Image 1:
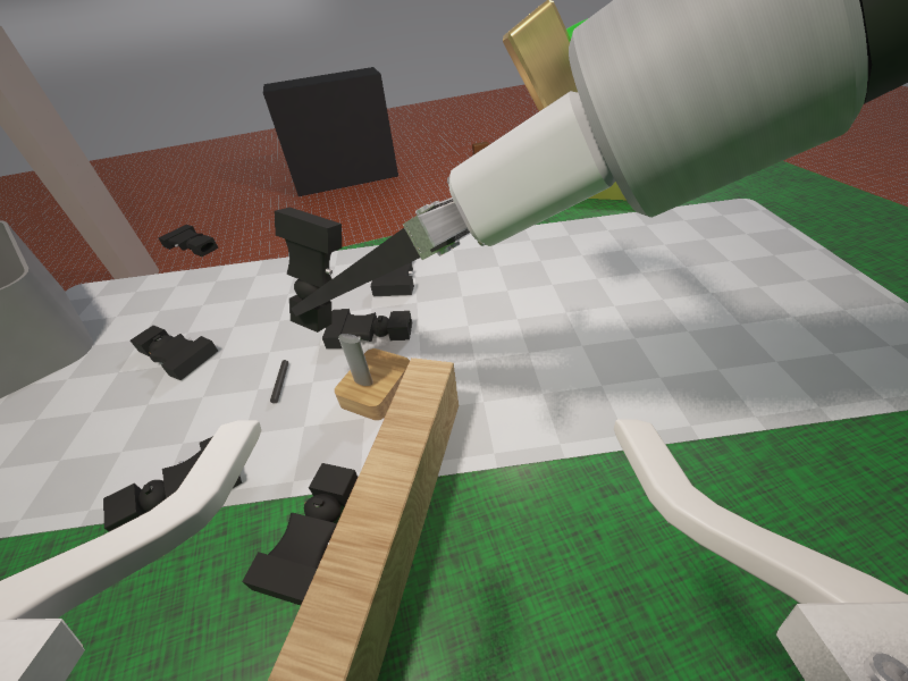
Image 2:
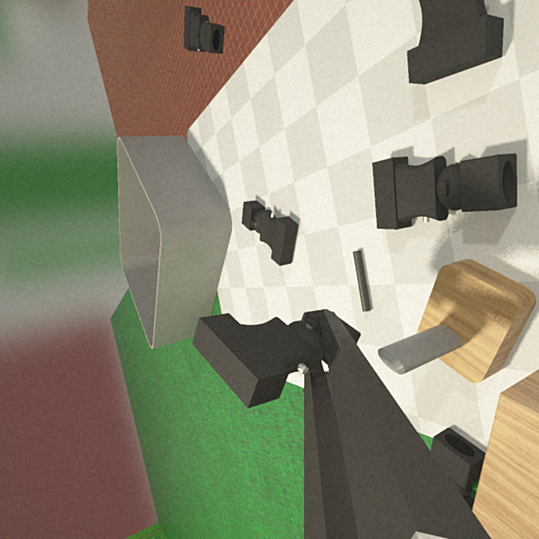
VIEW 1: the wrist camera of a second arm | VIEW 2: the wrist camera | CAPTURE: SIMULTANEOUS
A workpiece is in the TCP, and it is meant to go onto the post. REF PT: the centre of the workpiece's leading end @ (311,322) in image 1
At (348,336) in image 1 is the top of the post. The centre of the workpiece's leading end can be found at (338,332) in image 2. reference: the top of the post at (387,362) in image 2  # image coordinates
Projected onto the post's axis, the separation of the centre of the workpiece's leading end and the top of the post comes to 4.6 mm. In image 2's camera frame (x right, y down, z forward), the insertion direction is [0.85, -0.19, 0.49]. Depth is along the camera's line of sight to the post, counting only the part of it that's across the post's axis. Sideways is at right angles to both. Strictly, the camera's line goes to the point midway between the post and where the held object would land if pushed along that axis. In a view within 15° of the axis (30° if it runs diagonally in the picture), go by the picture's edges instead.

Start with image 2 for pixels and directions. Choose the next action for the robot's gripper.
Tilt the workpiece's rear end 3 degrees down in the image and 17 degrees away from the camera, pivoting on its leading end. Move the workpiece 18 mm down in the image and 16 mm towards the camera. Then guide it straight on.
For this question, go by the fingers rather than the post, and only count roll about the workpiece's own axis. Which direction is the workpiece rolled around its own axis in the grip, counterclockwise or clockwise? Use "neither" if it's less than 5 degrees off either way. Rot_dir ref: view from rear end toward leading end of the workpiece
neither
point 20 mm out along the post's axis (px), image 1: (338,307)
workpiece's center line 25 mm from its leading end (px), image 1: (309,282)
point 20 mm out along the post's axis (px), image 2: (348,379)
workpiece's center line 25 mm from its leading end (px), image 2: (298,342)
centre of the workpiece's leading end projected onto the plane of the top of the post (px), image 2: (346,329)
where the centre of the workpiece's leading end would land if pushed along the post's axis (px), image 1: (313,328)
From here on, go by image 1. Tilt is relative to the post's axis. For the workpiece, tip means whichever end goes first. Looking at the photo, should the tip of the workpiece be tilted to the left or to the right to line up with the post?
To the right.
